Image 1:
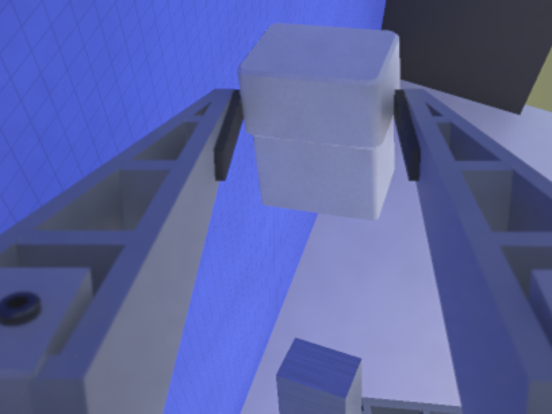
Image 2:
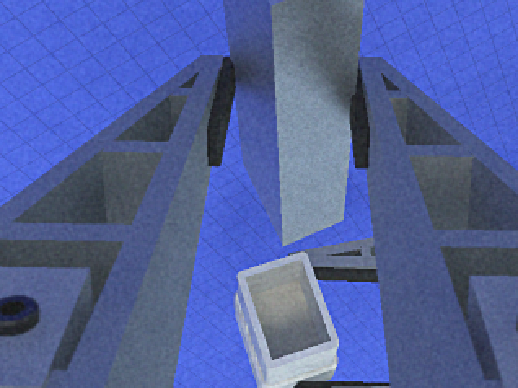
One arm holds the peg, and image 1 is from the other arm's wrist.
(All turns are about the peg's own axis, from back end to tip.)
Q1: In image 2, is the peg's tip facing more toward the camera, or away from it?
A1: Away

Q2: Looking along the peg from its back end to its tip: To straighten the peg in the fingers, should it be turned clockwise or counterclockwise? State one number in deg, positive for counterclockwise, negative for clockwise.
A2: -26

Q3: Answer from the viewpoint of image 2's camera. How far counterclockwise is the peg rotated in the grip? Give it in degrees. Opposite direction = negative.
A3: 26
